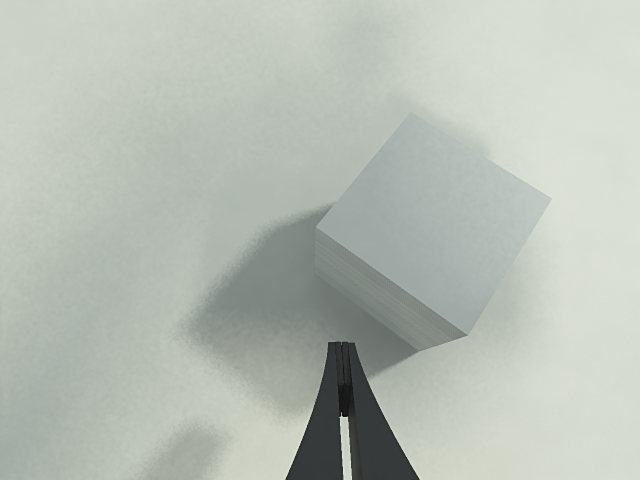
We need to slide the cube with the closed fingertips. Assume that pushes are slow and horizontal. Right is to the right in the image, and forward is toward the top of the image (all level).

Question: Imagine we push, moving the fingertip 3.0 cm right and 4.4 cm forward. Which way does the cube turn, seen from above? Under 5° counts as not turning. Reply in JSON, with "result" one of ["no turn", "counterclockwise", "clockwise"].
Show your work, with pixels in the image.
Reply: The push goes from (340, 357) to (417, 237).
In the image, it goes mostly up.
The center of mass is at (415, 241). Projected to the push's height, it's at (430, 220).
The push's line passes through the center of mass.
Pushing up, through the center of mass, slides it with almost no turn.
Answer: {"result": "no turn"}

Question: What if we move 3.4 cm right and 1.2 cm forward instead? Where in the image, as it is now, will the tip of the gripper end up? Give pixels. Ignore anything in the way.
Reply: (437, 320)

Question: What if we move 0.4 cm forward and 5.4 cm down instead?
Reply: (331, 356)
